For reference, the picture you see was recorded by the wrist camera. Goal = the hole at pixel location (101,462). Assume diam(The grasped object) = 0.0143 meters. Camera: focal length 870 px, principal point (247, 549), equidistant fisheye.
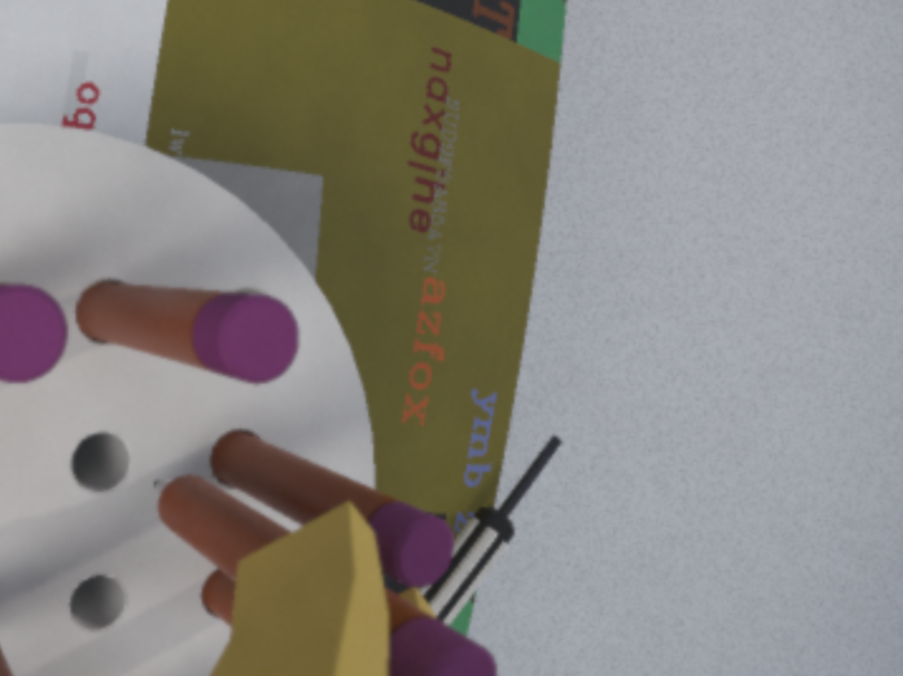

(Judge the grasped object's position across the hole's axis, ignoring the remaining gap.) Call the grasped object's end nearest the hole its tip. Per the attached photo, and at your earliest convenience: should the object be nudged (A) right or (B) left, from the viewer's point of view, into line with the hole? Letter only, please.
B
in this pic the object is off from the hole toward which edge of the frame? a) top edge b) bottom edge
b
